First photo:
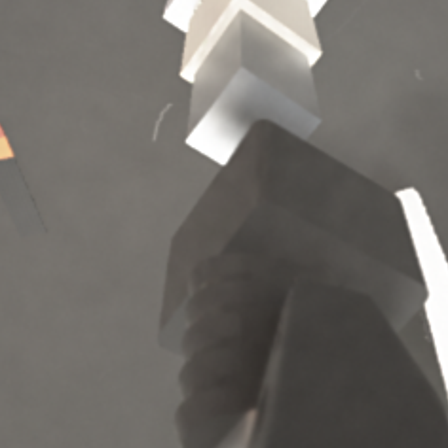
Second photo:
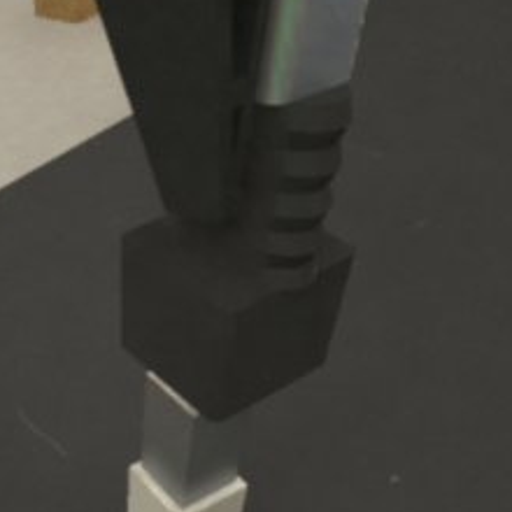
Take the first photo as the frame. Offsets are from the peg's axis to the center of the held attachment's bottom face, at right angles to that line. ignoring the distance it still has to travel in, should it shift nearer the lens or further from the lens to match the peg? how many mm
nearer the lens, 8.9 mm
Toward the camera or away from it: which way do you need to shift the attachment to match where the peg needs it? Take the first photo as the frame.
Toward
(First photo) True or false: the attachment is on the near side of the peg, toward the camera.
False
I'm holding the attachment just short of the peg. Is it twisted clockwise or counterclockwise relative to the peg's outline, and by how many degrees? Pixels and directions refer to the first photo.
Counterclockwise, 2.4 degrees.
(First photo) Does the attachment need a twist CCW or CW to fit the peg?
It needs a 2.4° twist CW.
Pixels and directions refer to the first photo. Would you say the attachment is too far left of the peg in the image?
No
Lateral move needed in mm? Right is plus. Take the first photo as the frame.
-4.1 mm
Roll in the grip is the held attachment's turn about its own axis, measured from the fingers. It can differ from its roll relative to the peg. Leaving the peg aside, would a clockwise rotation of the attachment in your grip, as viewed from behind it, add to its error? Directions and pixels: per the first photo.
Yes
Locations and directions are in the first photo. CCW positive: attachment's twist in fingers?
-17.7°
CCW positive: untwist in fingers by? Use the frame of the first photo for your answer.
+17.7°
